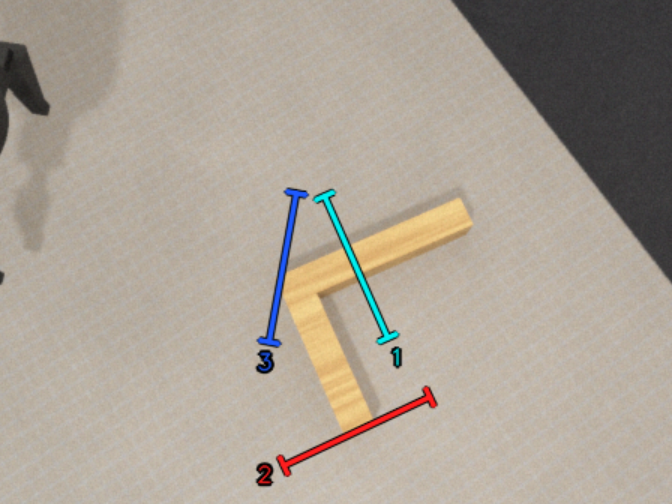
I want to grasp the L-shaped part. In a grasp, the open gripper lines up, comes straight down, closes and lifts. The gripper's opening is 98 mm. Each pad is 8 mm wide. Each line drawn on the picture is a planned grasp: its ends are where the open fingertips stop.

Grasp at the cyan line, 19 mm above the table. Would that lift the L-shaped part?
Yes
